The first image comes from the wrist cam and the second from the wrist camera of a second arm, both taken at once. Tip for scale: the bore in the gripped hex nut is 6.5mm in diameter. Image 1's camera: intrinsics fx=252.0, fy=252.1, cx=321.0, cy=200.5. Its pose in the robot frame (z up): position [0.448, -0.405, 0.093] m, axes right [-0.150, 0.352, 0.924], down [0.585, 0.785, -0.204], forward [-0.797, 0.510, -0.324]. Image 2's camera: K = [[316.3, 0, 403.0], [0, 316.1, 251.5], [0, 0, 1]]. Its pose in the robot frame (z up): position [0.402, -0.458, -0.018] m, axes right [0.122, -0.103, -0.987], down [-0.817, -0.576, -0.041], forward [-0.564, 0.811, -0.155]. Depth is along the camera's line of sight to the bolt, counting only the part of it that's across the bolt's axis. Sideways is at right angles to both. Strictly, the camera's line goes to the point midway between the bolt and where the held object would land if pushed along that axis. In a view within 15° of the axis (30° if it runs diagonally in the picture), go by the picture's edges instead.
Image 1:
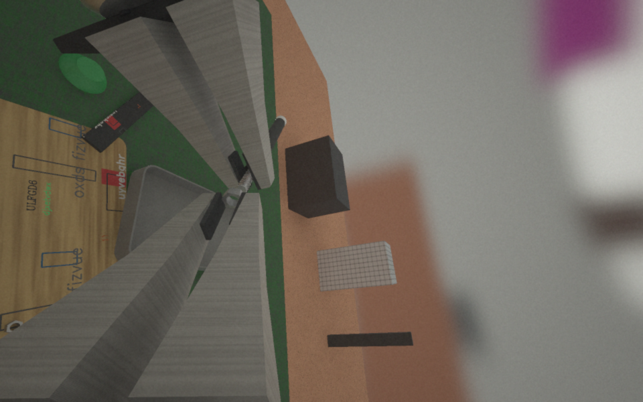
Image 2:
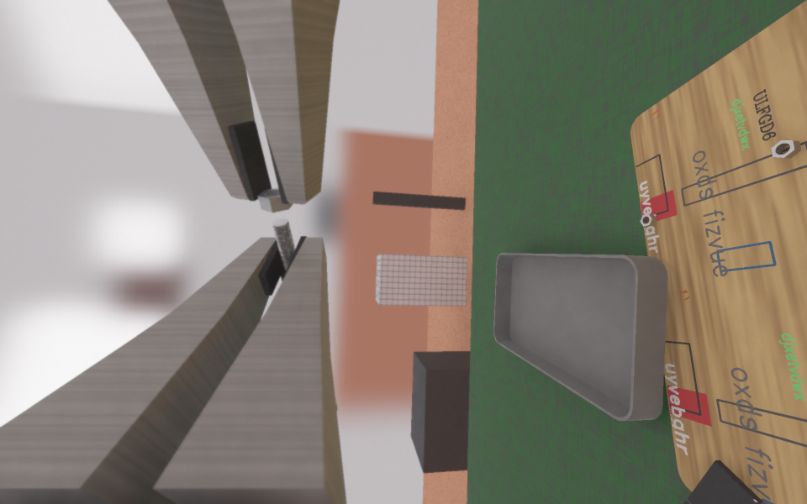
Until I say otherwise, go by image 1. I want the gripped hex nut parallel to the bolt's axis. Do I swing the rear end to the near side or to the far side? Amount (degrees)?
2° to the near side
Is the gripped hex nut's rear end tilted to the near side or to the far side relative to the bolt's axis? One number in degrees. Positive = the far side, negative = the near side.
2
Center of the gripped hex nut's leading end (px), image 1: (235, 195)
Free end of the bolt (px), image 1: (241, 189)
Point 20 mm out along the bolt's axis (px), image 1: (229, 211)
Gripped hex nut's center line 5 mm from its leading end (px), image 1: (232, 201)
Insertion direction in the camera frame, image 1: [0.04, -0.56, 0.83]
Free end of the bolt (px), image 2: (280, 222)
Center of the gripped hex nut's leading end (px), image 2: (278, 206)
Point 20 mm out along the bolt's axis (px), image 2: (266, 168)
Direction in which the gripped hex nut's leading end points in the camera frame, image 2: [0.02, 0.86, 0.51]
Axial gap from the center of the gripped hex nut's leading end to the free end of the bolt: 7 mm
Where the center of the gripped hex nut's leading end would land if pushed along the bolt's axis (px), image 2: (282, 223)
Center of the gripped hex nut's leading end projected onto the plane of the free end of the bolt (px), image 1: (238, 188)
